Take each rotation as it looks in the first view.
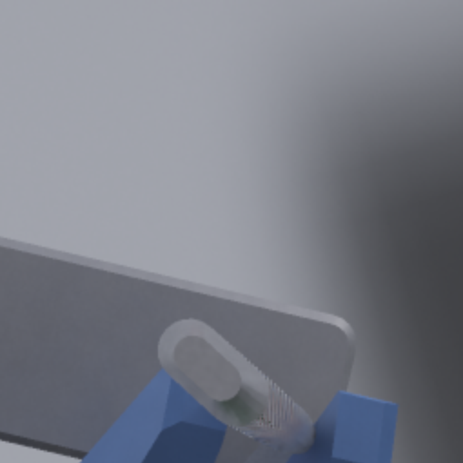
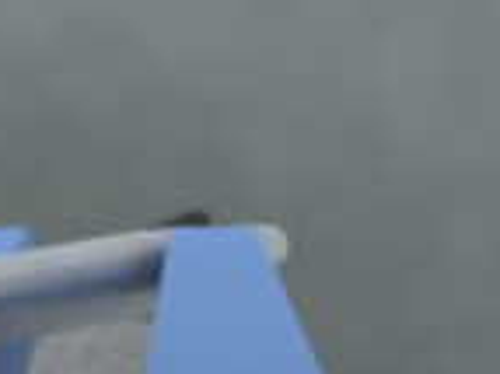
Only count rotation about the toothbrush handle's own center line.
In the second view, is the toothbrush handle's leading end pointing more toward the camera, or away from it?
Away
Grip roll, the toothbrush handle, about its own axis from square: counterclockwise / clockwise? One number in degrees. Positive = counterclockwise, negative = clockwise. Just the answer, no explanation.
-30
